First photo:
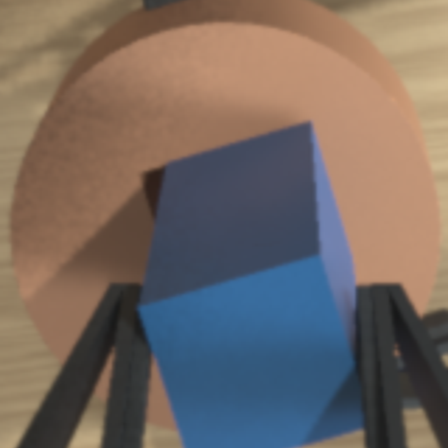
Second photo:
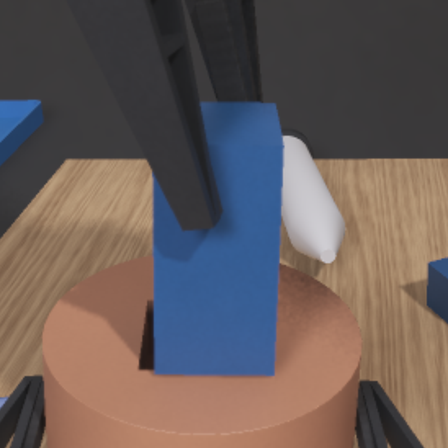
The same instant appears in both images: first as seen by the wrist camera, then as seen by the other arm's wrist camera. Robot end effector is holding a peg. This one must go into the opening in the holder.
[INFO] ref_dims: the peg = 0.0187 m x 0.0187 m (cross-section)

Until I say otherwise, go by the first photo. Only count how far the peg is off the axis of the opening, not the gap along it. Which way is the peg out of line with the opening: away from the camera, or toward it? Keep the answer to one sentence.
It is out of line toward the camera.
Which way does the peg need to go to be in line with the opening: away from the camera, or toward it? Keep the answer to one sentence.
It needs to go away from the camera.
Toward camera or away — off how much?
2.7 mm toward the camera.
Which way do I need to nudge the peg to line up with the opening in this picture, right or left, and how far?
Left, 2.2 mm
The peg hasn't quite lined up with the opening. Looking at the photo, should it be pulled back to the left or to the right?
It should be pulled back to the left.
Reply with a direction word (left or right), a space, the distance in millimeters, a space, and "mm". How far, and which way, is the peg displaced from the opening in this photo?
right 2.2 mm
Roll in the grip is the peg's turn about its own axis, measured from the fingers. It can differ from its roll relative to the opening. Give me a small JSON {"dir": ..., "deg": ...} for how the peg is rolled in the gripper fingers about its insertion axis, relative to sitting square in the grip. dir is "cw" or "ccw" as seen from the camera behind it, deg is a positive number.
{"dir": "ccw", "deg": 17}
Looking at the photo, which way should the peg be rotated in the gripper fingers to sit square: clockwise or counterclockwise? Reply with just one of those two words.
clockwise
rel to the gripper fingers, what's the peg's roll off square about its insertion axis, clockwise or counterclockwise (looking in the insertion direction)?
counterclockwise
